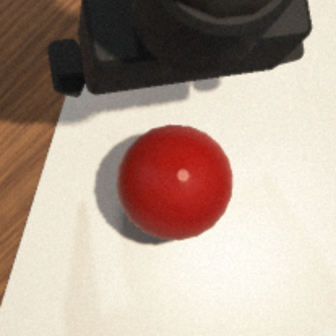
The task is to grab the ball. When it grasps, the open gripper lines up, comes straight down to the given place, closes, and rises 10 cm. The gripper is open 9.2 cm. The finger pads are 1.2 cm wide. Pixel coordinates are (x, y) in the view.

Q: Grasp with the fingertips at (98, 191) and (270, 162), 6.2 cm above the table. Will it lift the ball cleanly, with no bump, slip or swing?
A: No.
